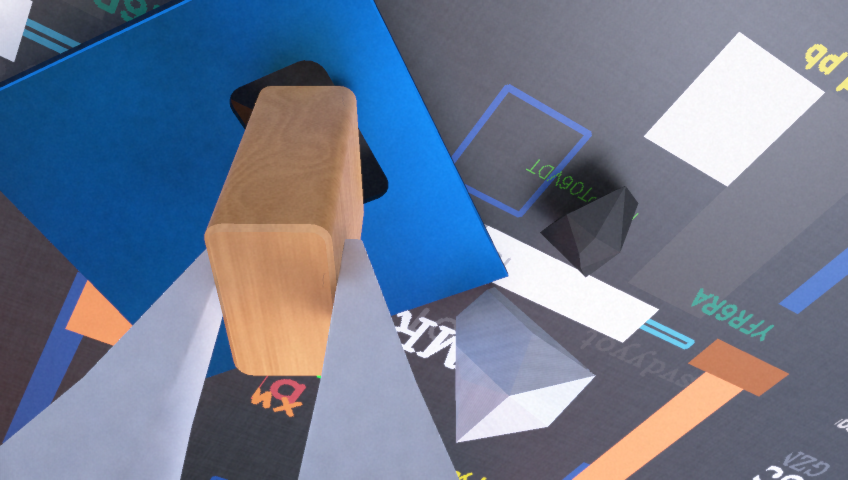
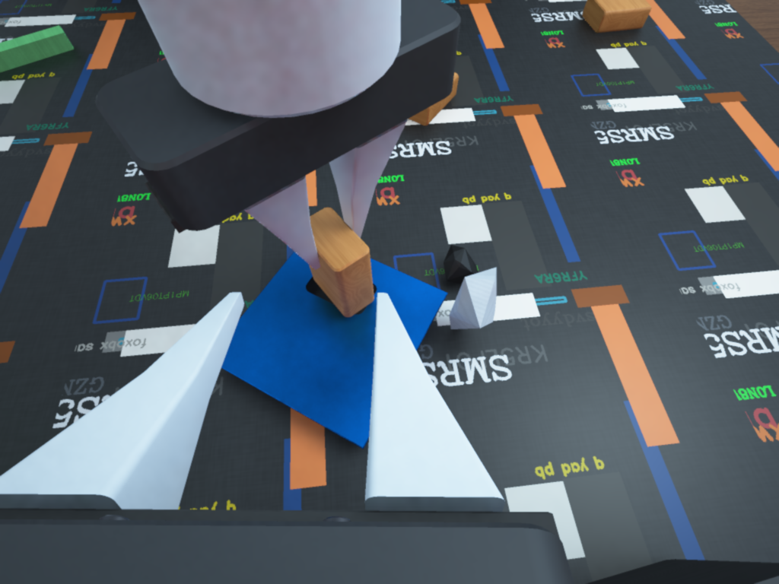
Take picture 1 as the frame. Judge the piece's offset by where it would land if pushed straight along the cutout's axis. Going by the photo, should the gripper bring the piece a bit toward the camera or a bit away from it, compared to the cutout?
A bit toward the camera, 1.6 mm.
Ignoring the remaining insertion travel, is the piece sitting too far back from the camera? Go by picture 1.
Yes.
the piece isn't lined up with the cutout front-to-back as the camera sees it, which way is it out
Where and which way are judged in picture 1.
back, away from the camera
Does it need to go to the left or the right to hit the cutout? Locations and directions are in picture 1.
left
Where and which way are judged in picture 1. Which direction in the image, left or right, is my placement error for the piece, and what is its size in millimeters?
Right, 0.8 mm
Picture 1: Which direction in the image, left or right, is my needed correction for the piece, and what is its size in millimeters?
Left, 0.8 mm
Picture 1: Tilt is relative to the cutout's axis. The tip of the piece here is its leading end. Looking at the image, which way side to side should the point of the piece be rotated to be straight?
Left
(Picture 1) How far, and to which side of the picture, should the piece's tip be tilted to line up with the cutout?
2° to the left
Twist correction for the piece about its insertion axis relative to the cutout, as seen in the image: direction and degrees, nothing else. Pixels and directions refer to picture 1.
counterclockwise 23°
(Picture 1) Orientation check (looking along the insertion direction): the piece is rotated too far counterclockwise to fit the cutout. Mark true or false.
False
